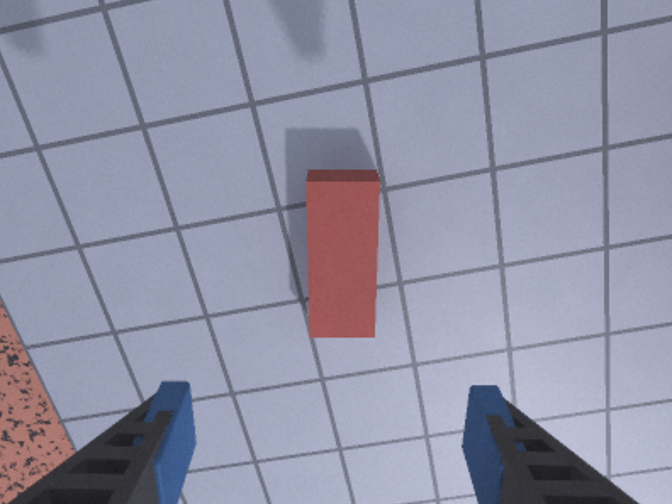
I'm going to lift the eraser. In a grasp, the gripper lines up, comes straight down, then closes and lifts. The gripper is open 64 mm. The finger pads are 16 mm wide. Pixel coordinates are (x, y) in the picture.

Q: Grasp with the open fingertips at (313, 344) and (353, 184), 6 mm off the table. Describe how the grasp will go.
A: A finger hits the eraser on the way in.
